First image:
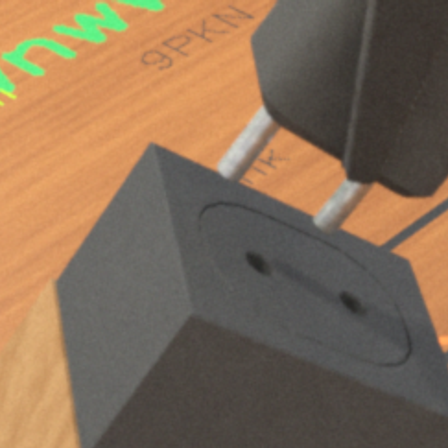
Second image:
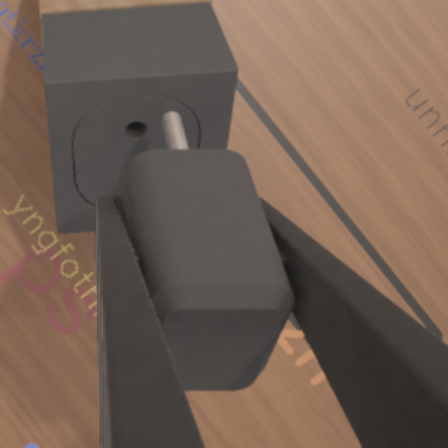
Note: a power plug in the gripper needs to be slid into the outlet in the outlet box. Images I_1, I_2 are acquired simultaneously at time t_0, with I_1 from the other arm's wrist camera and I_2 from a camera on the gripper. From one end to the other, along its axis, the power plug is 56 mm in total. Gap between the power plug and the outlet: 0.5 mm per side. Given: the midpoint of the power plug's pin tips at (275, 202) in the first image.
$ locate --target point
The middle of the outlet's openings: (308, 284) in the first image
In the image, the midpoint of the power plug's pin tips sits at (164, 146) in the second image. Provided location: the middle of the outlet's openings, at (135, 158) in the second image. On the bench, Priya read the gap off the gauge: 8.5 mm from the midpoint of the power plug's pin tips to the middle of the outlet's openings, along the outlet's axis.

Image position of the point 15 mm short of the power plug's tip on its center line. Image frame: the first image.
(328, 135)
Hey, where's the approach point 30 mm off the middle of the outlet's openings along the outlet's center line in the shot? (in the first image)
(410, 151)
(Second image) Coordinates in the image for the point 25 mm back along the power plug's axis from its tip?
(182, 224)
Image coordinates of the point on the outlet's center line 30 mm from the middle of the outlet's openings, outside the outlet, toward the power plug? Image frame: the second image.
(151, 244)
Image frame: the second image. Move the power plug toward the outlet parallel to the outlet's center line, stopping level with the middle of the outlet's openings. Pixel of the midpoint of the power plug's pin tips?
(159, 125)
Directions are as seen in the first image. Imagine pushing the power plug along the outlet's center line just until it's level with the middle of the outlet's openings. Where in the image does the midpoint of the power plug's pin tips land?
(248, 239)
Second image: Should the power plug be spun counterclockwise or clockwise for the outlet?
Counterclockwise
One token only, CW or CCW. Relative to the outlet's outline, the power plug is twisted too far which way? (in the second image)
CW
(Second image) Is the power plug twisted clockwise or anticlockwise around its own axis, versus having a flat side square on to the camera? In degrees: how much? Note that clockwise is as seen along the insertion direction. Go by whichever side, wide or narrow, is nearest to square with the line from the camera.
16.9° clockwise
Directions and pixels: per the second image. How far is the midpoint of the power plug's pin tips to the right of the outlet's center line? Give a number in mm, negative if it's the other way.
7.9
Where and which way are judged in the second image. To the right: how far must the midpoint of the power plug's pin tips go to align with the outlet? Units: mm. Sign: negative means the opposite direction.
-7.9
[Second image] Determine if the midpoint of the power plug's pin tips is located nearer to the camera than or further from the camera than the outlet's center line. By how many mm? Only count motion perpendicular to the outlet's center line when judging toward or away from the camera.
9.5 mm nearer
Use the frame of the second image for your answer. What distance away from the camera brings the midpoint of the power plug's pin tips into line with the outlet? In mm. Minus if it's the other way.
9.5
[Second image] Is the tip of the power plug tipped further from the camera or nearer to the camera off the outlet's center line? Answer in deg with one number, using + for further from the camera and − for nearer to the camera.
-2.1
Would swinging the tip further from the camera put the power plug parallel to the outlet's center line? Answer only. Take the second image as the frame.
Yes
